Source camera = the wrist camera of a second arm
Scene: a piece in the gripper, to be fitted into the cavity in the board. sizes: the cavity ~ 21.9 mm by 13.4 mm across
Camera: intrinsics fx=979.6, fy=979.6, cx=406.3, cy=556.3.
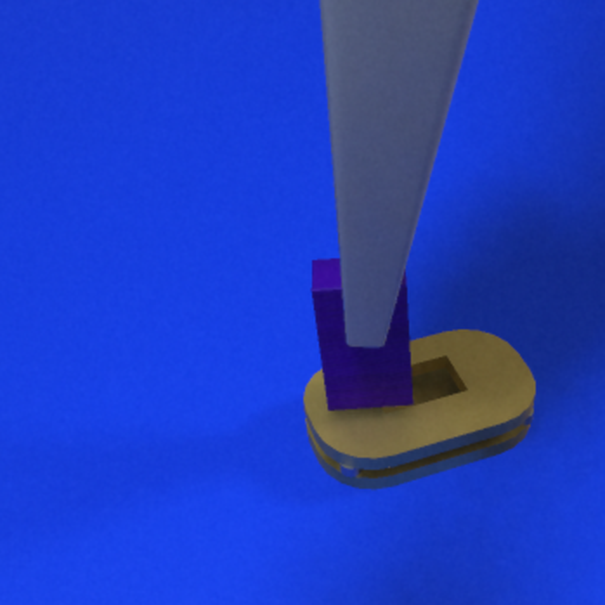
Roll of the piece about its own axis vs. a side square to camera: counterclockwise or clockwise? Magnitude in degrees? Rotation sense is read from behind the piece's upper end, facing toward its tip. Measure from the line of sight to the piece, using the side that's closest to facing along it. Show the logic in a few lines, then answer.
Across its tip, its midline runs from (328,395) to (412,390)
Square to the camera, that would run from (328,396) to (411,389)
So it's rolled about 2° clockwise
So: Clockwise, 2°

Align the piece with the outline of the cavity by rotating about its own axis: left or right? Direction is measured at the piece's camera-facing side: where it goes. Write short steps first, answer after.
Across its tip, its midline runs from (328,395) to (412,390)
Matched to the cavity, that would run from (330,404) to (408,381)
So it's rolled about 19° left
So: Right

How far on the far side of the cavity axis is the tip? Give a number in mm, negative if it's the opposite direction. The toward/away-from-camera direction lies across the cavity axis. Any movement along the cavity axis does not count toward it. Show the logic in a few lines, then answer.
Tip at (370,392), cavity at (416,383)
Gap along the axis ≈ 1.1 mm
Pushed straight in, it lands at (370,396)
Its miss has a component of 12.2 px to the near side
Scale that way ≈ 2.88 px/mm
Offset = 12.2 / 2.88 = 4.2 mm
So: -4.2

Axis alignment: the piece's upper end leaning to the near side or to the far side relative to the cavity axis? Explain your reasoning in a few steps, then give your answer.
If it were straight, the piece would be seen about 46° from end-on
It's seen about 51° from end-on
Its upper end leans 51 - 46 = 5° to the far side, so its tip points to the near side
So: Far side

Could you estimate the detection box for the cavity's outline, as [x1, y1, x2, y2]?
[364, 355, 468, 414]

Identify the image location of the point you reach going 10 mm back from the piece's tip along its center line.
(367,359)

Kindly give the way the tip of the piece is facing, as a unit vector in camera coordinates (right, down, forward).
[0.05, 0.65, 0.76]

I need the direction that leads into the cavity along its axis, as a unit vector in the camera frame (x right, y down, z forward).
[-0.01, 0.60, 0.80]

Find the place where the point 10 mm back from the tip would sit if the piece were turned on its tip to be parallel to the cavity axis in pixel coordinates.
(369,361)
